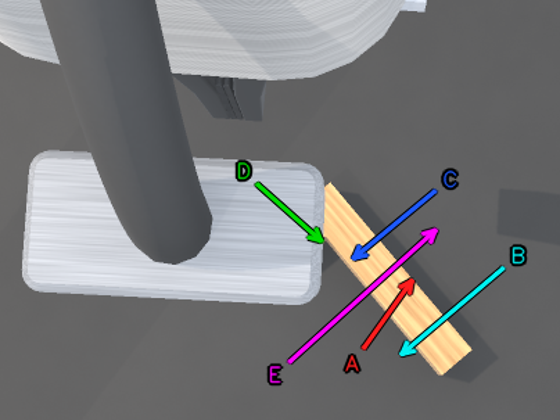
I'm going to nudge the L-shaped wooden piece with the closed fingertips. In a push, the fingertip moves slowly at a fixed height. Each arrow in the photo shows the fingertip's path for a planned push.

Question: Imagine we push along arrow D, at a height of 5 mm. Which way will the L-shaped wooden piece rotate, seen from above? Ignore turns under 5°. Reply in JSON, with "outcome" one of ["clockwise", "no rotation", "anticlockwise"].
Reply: {"outcome": "no rotation"}
